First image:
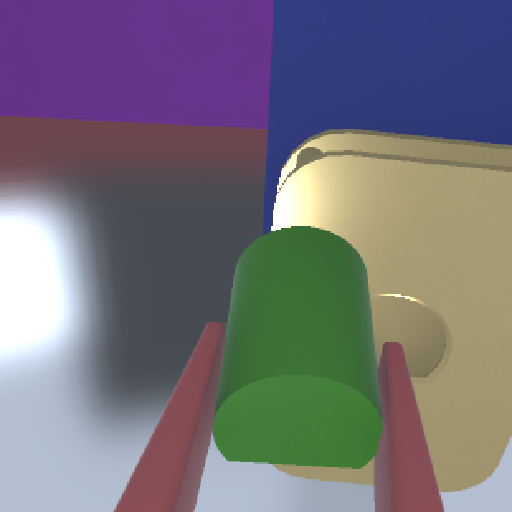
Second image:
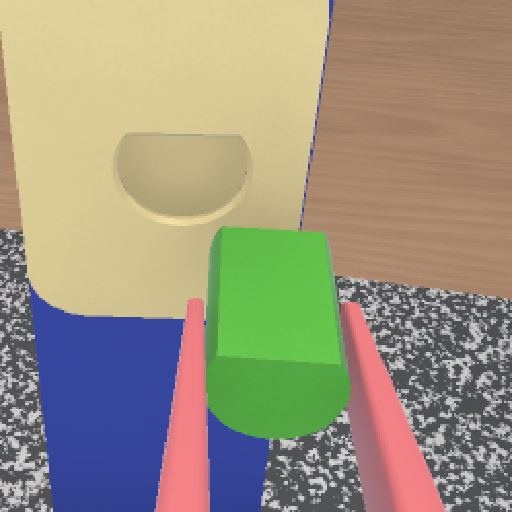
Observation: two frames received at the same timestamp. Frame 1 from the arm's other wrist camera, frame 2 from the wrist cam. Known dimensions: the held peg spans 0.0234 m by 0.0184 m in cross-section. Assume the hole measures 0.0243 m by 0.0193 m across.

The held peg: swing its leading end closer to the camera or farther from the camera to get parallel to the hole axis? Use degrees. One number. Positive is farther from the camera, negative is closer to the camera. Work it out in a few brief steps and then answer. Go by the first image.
Leading end at [300, 284]
30 mm back along its center line: [298, 411]
If it were straight, that would be at [287, 405]
The difference has a component of 6.2 px farther from the camera
At about 5.01 px/mm, that's 6.2 / 5.01 = 1.2 mm
Its tail end leans asin(1.2 / 30) = 2° that way, so its leading end points closer to the camera
So: 2
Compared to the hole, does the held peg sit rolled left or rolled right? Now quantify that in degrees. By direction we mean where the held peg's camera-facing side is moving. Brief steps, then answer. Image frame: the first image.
Across its leading end, its midline runs from [234, 279] to [367, 289]
Matched to the hole, that would run from [234, 279] to [367, 289]
So it's rolled about 0°
So: 0 deg
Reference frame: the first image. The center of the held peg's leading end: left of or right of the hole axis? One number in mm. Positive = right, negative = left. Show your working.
Leading end at [300, 284], hole at [383, 349]
Gap along the axis ≈ 4.8 mm
Pushed straight in, it lands at [302, 269]
Its miss has a component of 82.6 px left
Scale that way ≈ 5.33 px/mm
Offset = 82.6 / 5.33 = 15.5 mm
So: -15.5
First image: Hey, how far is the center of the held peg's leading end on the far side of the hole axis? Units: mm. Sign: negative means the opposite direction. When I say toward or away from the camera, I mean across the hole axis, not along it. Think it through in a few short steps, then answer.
The first image: leading end at [300, 284], hole at [383, 349]
The second image: leading end at [269, 257], hole at [182, 170]
Let g be the gap along the axis, d the offset away from the first image's camera, and s the offset to the right in the first image
s ≈ -15.5 mm
In the first image it looks -12.0 mm out along the axis: 0.64 g + 0.76 d + 0.07 s = -12.0
In the second image it looks 16.5 mm out along the axis: 0.56 g - 0.82 d + 0.08 s = 16.5
Solving: g = 4.8 mm, d = -18.4 mm
So: -18.4
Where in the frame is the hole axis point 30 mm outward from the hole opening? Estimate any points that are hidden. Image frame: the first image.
[389, 466]
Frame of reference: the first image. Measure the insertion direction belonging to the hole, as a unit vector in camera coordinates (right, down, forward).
[0.07, -0.67, 0.73]
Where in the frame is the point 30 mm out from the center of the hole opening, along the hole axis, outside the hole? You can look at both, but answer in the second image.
[180, 277]
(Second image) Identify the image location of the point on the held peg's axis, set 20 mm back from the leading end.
[272, 328]
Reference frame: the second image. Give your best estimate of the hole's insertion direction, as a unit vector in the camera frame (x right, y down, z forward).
[0.05, -0.59, 0.81]
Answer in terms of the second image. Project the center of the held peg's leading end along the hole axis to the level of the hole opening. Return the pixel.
[267, 241]
